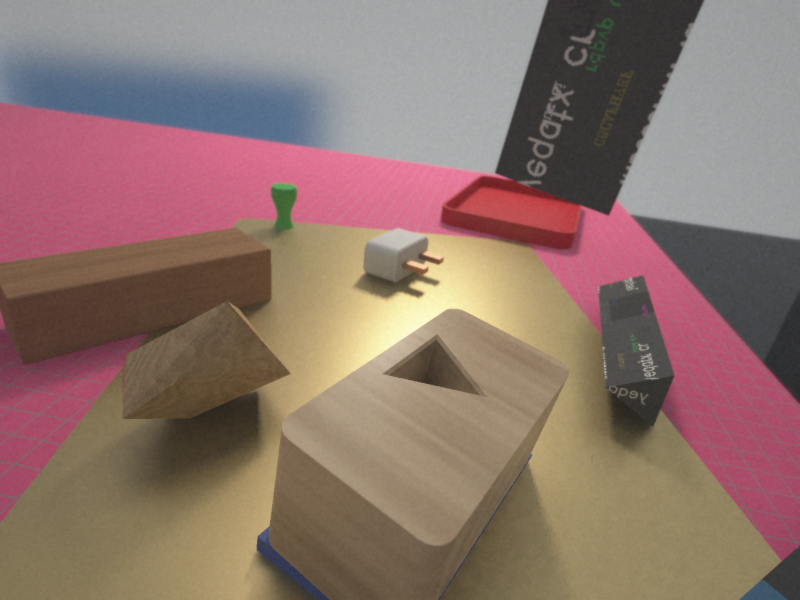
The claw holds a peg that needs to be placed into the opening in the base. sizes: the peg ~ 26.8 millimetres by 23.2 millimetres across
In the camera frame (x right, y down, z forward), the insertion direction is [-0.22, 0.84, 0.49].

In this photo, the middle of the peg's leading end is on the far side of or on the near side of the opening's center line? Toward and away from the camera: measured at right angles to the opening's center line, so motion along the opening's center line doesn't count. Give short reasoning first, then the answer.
Leading end at [559, 188], opening at [435, 366]
Gap along the axis ≈ 63.2 mm
Pushed straight in, it lands at [481, 393]
Its miss has a component of 10.0 px to the near side
Scale that way ≈ 2.01 px/mm
Offset = 10.0 / 2.01 = 5.0 mm
Final answer: near side

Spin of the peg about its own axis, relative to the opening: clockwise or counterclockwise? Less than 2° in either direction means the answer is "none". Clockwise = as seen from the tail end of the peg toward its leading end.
clockwise

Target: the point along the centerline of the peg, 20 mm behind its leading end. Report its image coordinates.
[593, 98]

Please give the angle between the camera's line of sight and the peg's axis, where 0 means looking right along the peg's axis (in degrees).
77°

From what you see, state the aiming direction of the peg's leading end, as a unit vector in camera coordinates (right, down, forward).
[-0.22, 0.84, 0.49]

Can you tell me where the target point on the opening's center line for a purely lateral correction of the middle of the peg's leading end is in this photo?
[498, 165]
